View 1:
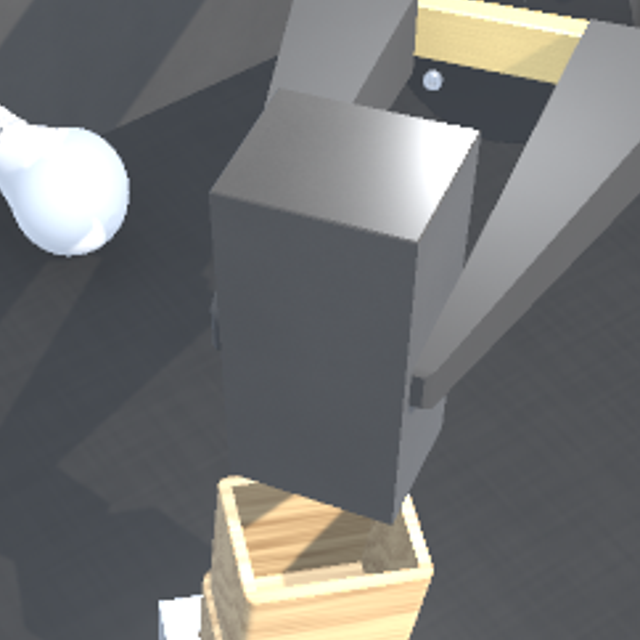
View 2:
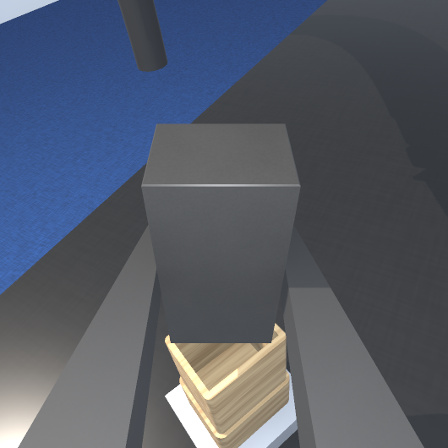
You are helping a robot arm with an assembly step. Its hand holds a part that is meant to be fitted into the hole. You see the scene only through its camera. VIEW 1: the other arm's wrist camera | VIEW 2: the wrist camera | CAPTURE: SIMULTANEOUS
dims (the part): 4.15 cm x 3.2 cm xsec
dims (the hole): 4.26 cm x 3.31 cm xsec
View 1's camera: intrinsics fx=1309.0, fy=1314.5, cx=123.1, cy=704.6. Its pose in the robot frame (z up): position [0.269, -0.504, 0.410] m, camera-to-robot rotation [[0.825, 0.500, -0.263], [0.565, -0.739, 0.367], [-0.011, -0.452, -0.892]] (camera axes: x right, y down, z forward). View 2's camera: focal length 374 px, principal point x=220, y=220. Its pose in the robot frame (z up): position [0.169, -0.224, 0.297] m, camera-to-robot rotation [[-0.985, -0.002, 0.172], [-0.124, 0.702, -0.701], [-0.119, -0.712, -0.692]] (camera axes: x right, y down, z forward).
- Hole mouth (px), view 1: x=324, y=526
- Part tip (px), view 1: x=335, y=451
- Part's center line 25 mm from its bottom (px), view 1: x=338, y=378
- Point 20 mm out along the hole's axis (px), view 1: x=334, y=479
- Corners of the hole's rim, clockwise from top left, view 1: x=231, y=486, x=387, y=464, x=420, y=567, x=257, y=591
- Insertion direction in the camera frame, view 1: [0.01, 0.45, 0.89]
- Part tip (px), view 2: x=220, y=309
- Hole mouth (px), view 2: x=224, y=337
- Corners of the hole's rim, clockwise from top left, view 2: x=171, y=339, x=237, y=292, x=278, y=335, x=208, y=391
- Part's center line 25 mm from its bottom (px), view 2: x=220, y=274
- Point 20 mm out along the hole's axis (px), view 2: x=219, y=315
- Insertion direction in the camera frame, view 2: [0.12, 0.71, 0.69]
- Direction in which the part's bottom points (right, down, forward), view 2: [0.00, 0.72, 0.69]
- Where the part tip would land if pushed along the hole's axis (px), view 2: x=227, y=340
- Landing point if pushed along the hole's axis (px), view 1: x=321, y=518
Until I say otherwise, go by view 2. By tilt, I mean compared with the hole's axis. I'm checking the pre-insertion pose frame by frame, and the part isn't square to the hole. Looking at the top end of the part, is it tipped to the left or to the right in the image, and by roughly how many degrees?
To the right, about 7°
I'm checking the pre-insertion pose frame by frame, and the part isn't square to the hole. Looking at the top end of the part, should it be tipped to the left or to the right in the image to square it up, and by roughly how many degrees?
To the left, about 7°
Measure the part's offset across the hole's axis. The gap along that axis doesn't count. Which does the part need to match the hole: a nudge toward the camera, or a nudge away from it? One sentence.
It needs a nudge away from the camera.
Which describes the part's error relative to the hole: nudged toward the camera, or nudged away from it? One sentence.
It's nudged toward the camera.
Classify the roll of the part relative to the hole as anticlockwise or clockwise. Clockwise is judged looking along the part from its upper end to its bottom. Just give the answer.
Clockwise
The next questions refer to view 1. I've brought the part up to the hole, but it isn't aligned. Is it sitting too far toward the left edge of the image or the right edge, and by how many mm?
The left edge, 1.1 mm
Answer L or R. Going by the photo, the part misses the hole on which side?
L
